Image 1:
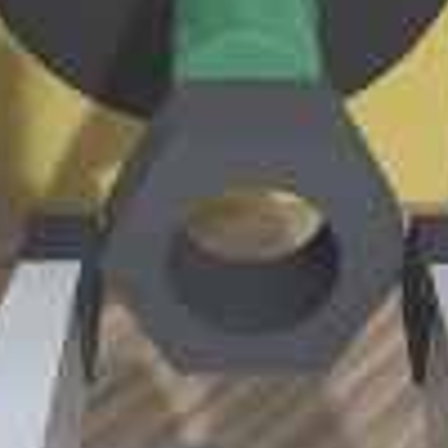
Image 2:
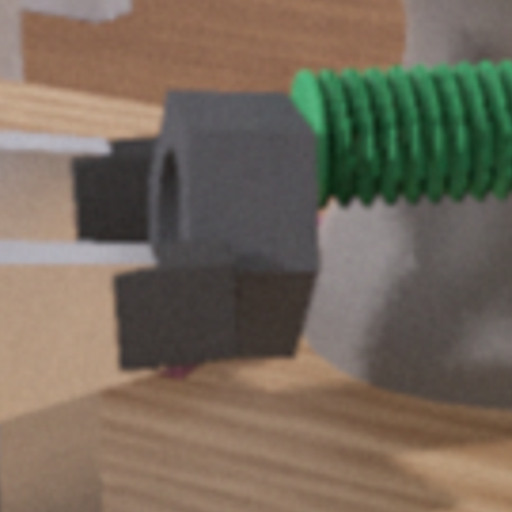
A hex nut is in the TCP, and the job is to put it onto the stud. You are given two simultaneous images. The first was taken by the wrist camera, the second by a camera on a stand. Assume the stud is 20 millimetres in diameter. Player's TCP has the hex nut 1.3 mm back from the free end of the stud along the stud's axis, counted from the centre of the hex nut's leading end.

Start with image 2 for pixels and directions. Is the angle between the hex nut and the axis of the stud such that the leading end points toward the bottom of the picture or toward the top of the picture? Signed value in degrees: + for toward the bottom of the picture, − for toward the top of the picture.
+4

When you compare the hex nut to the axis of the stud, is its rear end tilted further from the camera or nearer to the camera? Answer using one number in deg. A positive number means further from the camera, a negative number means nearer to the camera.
-1

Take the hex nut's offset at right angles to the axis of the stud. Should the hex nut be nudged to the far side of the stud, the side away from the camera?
No

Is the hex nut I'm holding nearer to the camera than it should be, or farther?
It's farther than it should be.
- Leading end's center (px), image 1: (251, 193)
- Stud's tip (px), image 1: (246, 108)
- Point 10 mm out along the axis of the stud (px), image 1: (246, 150)
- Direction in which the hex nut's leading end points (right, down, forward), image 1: [0.01, -0.54, 0.84]
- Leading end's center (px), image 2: (292, 224)
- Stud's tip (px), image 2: (302, 140)
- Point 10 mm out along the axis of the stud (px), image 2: (228, 144)
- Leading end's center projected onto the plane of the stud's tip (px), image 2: (302, 223)
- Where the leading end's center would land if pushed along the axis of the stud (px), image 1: (251, 187)

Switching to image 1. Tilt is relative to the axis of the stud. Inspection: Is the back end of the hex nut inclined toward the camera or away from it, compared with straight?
The back end is inclined 4° toward the camera.

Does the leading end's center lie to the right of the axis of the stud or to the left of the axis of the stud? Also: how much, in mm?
0.4 mm right

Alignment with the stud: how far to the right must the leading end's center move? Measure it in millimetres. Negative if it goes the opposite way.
-0.4
